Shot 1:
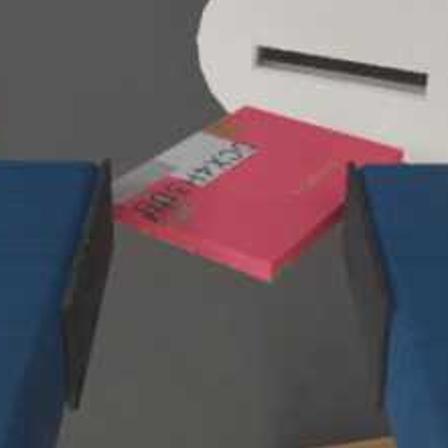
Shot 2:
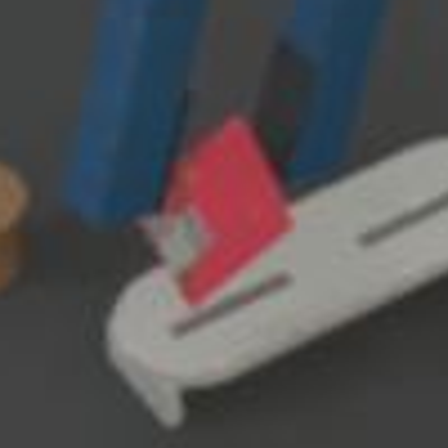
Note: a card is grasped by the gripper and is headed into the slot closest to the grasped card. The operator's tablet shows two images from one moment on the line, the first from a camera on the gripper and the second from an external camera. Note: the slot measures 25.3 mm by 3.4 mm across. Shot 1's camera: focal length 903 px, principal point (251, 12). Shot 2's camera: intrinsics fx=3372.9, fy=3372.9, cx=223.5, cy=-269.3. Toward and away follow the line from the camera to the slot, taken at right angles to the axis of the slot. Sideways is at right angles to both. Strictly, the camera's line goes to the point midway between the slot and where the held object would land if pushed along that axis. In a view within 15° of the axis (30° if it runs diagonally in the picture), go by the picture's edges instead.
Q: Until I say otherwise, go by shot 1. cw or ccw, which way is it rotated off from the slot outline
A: ccw

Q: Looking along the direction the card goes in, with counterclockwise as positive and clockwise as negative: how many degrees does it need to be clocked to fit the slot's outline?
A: -3°

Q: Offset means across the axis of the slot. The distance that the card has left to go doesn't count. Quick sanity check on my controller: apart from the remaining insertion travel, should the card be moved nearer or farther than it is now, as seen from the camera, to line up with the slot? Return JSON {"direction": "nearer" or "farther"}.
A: {"direction": "nearer"}

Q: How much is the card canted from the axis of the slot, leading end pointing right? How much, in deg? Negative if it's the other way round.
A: 16
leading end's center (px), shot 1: (321, 132)
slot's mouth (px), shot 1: (339, 71)
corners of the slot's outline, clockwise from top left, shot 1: (256, 46), (428, 75), (425, 97), (254, 67)
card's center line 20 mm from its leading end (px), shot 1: (237, 191)
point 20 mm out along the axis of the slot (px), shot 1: (309, 127)
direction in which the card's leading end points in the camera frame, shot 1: [0.55, -0.24, 0.80]
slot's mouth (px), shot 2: (231, 301)
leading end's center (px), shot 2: (241, 265)
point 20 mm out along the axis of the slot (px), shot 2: (226, 221)
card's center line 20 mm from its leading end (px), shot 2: (208, 200)
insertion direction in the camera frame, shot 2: [0.05, 0.81, 0.59]
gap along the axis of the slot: 12 mm
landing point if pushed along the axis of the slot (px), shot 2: (244, 314)
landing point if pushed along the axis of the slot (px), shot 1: (338, 97)

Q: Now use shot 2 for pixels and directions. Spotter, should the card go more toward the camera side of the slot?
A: No

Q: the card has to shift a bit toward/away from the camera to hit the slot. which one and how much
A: away, 3 mm
